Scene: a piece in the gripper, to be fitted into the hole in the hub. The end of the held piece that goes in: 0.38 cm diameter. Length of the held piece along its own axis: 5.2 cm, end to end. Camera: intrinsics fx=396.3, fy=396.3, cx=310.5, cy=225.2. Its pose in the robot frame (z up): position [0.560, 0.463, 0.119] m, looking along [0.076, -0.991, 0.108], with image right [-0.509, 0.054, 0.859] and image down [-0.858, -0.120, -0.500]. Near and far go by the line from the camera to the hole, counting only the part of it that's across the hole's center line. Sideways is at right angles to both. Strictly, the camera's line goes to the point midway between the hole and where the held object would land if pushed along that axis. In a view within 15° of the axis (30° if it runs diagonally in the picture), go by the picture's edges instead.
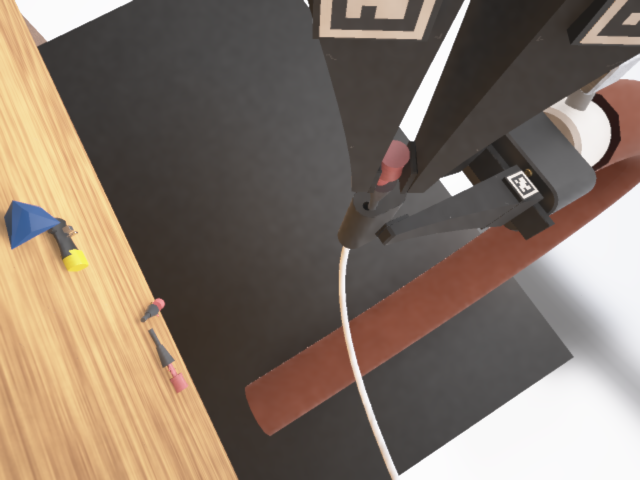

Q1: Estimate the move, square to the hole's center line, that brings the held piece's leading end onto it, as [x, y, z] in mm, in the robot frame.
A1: [1.4, 0.0, -1.5]
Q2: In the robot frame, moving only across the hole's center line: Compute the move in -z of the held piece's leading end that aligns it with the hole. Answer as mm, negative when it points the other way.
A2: +1.5
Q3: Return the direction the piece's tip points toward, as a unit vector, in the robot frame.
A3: [-0.17, -0.98, -0.03]
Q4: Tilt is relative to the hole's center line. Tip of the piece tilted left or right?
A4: Right
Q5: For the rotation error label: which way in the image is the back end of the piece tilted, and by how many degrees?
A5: Left, 2°
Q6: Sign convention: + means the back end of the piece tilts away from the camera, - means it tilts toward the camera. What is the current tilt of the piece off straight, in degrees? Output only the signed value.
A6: -7
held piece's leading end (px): (371,206)
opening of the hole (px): (367,206)
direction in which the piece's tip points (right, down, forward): [0.01, 0.28, 0.96]
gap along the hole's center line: 0.3 mm
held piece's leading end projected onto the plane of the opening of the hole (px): (371,207)
